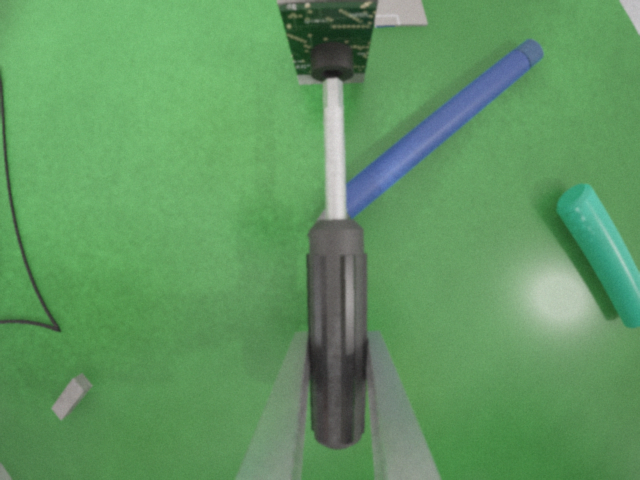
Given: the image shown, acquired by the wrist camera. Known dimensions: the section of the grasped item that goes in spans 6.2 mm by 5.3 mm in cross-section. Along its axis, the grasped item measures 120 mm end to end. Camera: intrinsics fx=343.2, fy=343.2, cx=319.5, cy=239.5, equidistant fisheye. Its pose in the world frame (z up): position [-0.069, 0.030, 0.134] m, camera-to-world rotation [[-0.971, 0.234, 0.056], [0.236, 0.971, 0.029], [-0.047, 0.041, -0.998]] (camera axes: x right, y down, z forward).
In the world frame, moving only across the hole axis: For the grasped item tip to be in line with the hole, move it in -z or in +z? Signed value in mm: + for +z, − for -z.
-0.1
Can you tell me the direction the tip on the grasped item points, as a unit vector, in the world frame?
[-0.22, -0.98, 0.00]
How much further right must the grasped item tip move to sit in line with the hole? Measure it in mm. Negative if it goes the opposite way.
0.0
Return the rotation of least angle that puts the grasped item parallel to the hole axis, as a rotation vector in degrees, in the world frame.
[0, 0, 0]
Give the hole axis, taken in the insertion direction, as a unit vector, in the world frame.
[-0.22, -0.98, 0.00]
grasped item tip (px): (332, 81)
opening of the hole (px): (332, 74)
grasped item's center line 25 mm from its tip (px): (334, 156)
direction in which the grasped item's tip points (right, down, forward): [-0.02, -1.00, -0.04]
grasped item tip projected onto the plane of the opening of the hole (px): (332, 74)
